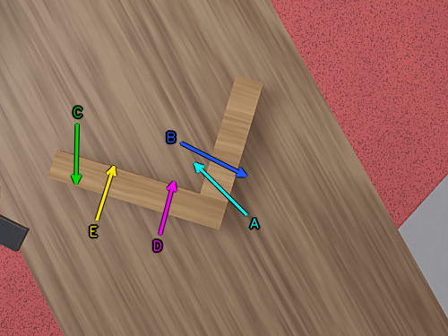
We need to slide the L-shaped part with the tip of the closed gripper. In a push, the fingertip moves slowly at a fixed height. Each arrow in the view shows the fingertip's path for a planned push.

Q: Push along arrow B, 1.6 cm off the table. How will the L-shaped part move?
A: It slides, and turns clockwise by about 15° (seen from above).

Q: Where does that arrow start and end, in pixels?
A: From (181, 143) to (245, 175)
